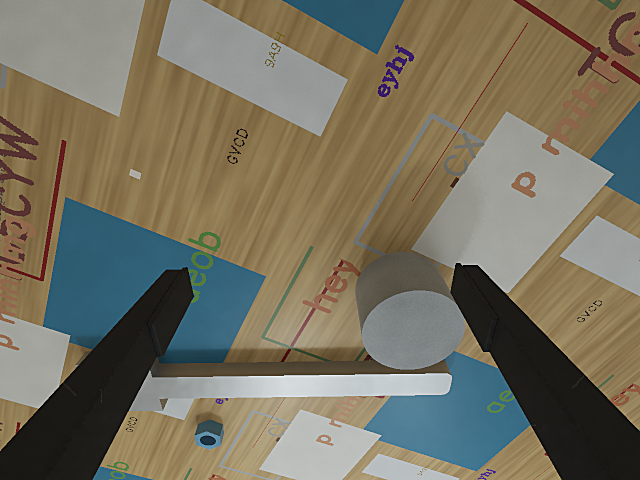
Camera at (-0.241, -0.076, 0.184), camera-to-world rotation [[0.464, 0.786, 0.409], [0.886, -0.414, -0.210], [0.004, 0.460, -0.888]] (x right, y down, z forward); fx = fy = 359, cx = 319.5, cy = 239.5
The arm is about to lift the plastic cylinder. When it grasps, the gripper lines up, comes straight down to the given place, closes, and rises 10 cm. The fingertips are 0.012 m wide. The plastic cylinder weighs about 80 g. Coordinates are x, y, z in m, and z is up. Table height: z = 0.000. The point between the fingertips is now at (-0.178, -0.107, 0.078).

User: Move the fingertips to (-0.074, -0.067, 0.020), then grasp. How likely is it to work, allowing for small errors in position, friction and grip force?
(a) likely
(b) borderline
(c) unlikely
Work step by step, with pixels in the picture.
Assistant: Open fingertips: (385, 329) and (541, 326)
Their height above the table: 0.020 m
Way in: a finger hits the plastic cylinder at (387, 359).
Answer: c

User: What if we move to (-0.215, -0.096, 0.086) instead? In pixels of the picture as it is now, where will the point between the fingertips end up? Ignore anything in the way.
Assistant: (296, 183)
